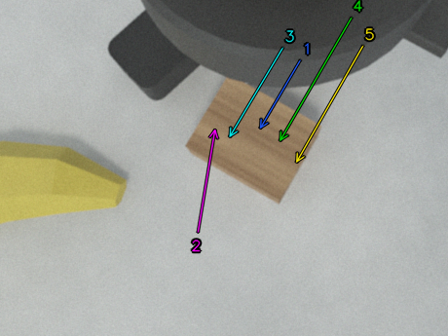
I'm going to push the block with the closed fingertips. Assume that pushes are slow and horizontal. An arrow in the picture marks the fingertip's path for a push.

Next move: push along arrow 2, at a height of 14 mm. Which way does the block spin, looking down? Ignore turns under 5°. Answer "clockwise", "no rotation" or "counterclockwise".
clockwise
